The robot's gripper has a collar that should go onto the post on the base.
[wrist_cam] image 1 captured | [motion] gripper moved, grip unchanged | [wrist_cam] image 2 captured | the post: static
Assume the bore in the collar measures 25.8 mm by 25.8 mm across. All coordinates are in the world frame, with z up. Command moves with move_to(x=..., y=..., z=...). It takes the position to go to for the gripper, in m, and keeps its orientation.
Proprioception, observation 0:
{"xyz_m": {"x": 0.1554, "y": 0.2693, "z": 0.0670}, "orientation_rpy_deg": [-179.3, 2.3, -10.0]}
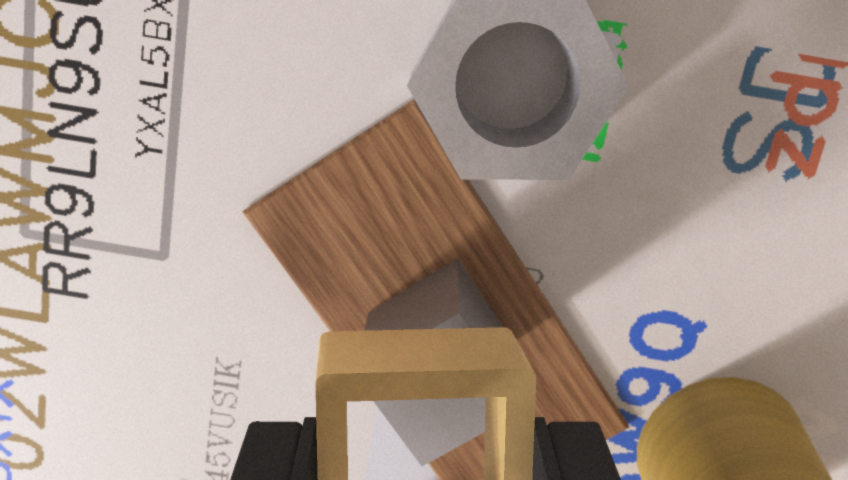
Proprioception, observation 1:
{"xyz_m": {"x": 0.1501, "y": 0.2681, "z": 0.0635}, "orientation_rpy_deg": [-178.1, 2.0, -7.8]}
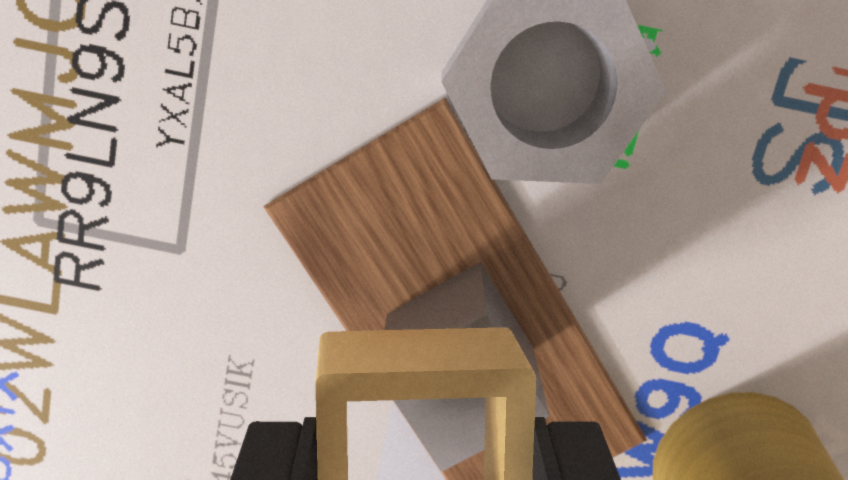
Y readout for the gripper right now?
0.2681 m

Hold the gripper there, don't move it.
move_to(x=0.1501, y=0.2681, z=0.0635)
